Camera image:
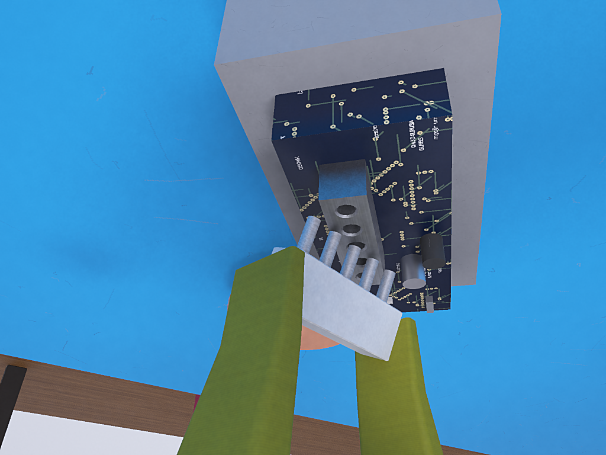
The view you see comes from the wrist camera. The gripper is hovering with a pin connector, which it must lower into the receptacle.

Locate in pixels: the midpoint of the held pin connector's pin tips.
(355, 247)
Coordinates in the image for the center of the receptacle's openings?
(356, 247)
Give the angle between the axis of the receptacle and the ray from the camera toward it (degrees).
59°
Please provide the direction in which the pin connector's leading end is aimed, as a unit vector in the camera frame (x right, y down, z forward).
[0.34, -0.90, 0.28]
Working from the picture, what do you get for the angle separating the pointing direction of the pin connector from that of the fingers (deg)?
24°
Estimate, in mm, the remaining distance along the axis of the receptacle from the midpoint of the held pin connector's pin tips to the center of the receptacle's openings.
0.8 mm
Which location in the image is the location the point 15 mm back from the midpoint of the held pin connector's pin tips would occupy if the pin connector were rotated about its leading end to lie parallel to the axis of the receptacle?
(356, 302)
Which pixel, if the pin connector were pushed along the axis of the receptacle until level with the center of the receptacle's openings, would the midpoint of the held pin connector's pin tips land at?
(355, 244)
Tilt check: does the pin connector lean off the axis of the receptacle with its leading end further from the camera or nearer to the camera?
nearer
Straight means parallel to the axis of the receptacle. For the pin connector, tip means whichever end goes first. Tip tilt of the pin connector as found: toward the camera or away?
As found, the tip is tilted 14° toward the camera.
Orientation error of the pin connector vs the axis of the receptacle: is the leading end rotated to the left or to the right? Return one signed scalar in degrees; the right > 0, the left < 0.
19
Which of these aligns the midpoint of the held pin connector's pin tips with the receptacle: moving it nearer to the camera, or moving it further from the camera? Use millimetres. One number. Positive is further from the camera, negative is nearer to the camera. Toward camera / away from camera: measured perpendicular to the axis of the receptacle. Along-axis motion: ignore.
1.3
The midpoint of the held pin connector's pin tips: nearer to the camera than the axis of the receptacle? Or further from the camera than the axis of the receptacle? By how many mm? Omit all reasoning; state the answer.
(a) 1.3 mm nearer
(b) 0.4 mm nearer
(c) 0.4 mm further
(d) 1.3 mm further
a
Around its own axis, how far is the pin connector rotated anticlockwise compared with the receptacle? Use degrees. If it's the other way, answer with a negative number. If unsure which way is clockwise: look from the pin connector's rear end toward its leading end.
27
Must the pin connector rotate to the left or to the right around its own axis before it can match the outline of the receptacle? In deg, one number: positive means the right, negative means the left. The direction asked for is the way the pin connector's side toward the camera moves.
27
